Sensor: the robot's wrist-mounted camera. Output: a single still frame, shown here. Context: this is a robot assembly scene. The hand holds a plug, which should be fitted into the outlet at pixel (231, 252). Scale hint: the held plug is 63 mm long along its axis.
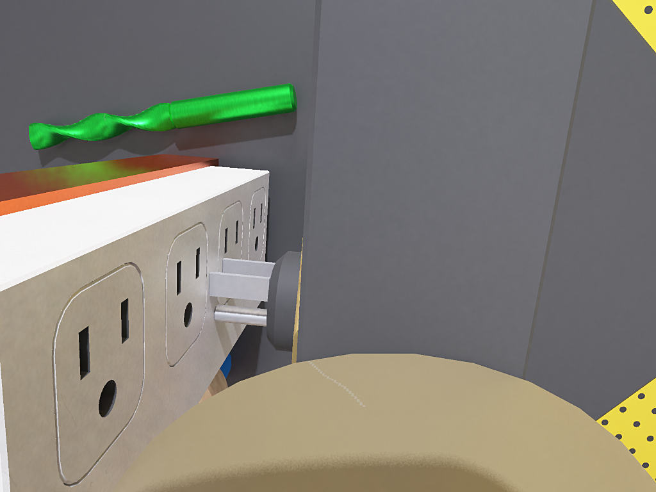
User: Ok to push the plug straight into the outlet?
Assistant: Not yet. Twist the plug 2 degrees clockwise, as seen from its tail end. Move the plug 12.3 mm up in the image and 13.0 mm farther from the camera. Then push it straight in.
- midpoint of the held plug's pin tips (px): (215,293)
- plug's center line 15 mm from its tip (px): (268,298)

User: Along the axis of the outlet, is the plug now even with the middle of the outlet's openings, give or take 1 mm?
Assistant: yes
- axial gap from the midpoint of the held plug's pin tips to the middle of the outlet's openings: 0.1 mm
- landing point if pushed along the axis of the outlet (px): (215,293)
